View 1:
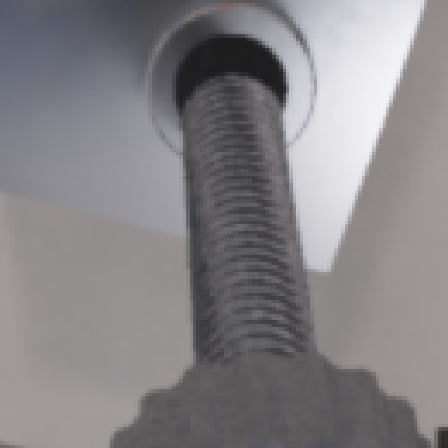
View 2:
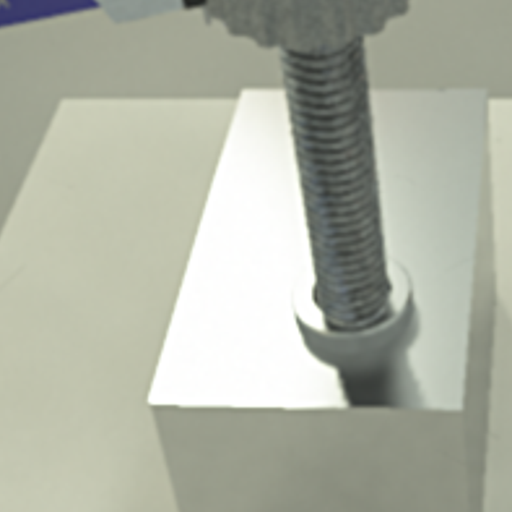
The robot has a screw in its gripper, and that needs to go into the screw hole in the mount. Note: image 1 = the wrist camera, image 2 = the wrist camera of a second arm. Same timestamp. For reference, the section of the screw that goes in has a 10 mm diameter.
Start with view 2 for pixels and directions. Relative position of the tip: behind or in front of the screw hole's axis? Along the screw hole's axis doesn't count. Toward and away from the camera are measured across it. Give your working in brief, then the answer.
View 2: tip at [353, 300], screw hole at [351, 290]
View 1: tip at [231, 119], screw hole at [231, 91]
Let g be the gap along the axis, d the offset away from view 2's camera, and s the offset to the right in view 2
s ≈ 0.2 mm
In view 2 it looks -1.3 mm out along the axis: 0.72 g + 0.69 d = -1.3
In view 1 it looks 2.6 mm out along the axis: 0.34 g - 0.91 d + 0.21 s = 2.6
Solving: g = 0.7 mm, d = -2.6 mm
Final answer: In front
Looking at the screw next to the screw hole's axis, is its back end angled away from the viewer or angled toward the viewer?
Toward
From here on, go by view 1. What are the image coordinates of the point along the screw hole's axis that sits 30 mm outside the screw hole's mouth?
[252, 221]
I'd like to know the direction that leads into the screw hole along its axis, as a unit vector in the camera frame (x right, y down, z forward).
[-0.07, -0.58, 0.81]
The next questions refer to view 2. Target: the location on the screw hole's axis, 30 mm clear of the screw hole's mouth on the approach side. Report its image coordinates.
[328, 115]
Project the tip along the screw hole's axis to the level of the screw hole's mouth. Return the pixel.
[354, 303]
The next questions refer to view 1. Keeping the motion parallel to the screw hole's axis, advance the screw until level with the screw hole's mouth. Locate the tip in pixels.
[231, 116]
